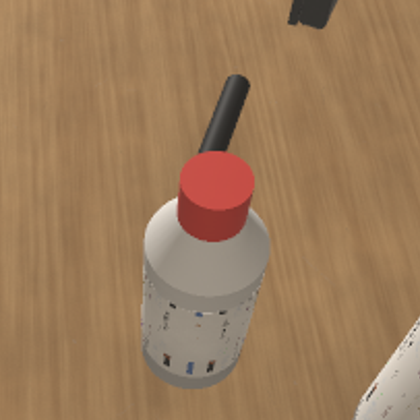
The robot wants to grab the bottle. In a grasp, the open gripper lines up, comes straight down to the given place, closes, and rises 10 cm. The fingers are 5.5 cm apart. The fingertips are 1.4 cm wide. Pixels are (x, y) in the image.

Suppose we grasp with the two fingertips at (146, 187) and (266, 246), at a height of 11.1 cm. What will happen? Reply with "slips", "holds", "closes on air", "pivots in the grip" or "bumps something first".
holds
